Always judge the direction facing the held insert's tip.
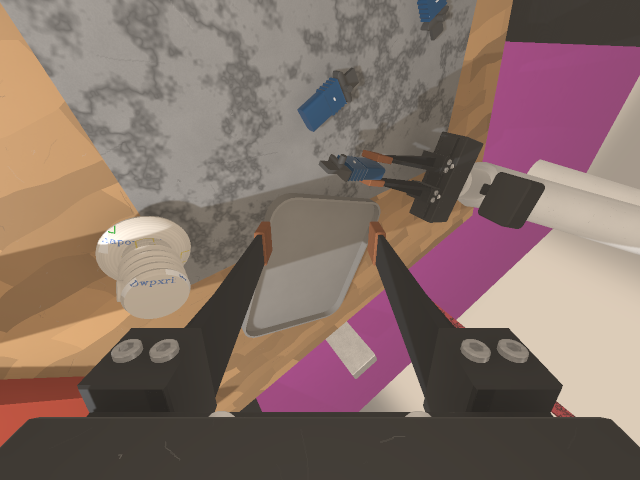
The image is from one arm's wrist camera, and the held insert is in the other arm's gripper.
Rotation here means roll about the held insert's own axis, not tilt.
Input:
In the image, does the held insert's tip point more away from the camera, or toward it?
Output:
Toward
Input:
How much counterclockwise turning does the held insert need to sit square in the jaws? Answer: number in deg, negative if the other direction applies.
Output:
15
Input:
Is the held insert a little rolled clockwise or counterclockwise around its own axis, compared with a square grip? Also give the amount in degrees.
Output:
15° clockwise
